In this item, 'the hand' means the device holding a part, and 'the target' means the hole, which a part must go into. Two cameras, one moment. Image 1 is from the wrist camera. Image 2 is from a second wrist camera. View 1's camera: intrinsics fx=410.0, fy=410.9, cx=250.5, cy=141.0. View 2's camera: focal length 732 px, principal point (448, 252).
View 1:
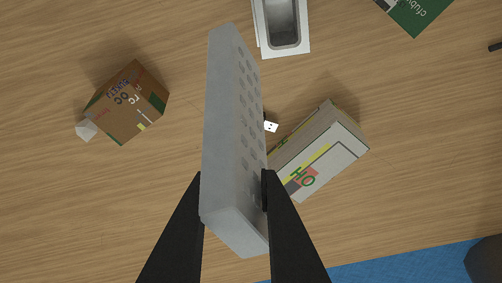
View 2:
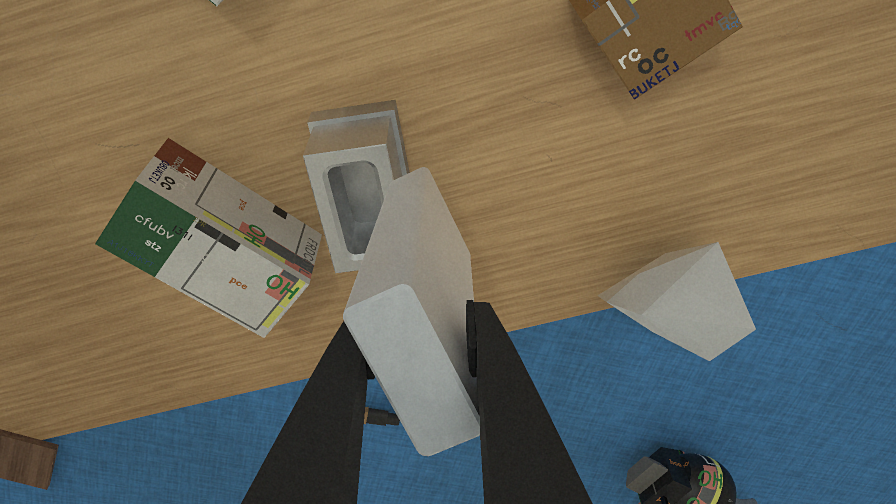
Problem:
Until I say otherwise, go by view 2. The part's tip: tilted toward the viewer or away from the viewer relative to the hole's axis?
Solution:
away

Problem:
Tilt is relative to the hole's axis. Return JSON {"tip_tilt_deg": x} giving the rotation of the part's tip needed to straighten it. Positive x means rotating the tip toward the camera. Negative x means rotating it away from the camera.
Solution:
{"tip_tilt_deg": 13.9}

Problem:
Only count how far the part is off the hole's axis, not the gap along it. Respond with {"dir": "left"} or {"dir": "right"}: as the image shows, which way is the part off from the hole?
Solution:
{"dir": "right"}

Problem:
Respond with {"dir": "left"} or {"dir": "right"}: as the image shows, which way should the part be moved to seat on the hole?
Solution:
{"dir": "left"}

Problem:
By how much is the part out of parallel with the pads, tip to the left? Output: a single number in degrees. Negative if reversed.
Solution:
-1.0

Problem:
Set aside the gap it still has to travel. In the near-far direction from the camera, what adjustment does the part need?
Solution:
Move it farther from the camera.

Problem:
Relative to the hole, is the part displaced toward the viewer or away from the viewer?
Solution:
Toward the viewer

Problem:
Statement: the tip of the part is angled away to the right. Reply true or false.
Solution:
true

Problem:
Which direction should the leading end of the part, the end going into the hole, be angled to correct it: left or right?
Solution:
left

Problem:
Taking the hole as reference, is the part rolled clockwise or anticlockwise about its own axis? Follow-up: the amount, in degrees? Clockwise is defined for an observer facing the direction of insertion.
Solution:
16.9 degrees anticlockwise

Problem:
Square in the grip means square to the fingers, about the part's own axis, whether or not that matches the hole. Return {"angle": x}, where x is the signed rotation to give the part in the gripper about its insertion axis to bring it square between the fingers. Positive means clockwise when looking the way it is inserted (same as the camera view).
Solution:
{"angle": 24.7}

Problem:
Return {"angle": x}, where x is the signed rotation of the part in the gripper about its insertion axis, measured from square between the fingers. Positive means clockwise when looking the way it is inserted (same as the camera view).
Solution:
{"angle": -24.7}
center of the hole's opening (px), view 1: (281, 15)
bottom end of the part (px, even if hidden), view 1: (235, 51)
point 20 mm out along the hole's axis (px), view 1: (284, 26)
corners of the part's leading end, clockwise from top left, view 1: (208, 31), (231, 21), (259, 69), (238, 77)
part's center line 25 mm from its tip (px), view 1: (235, 80)
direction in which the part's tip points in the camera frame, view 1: [-0.04, -0.75, 0.67]
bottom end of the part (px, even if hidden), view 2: (430, 220)
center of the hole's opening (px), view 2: (359, 212)
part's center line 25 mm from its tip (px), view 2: (428, 242)
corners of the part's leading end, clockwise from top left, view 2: (390, 184), (425, 167), (469, 256), (434, 271)
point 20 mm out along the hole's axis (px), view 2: (354, 239)
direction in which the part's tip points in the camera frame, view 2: [0.00, -0.31, 0.95]
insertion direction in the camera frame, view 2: [-0.01, -0.53, 0.85]
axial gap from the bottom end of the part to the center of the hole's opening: 27.0 mm
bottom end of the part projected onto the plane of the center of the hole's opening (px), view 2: (430, 185)
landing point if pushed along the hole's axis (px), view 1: (235, 34)
